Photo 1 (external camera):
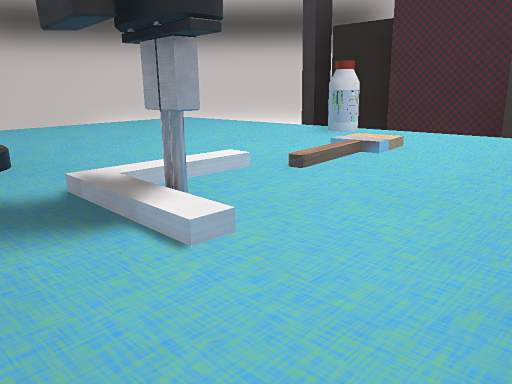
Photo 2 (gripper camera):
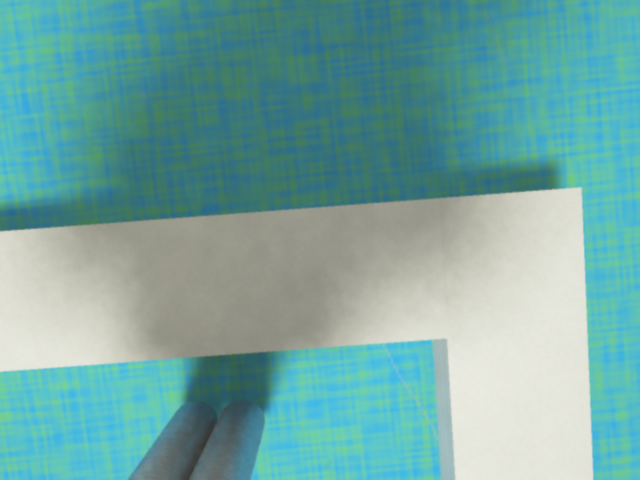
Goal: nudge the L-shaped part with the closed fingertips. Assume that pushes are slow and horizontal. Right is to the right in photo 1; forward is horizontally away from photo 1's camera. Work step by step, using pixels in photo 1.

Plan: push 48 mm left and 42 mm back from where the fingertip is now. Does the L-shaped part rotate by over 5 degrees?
Center of mass: [161, 181]
Path: [176, 190] to [80, 209]
Looking along the push, its line passes 28 mm left of the center of mass.
Pushing on the left turns it clockwise.
Answer: Yes
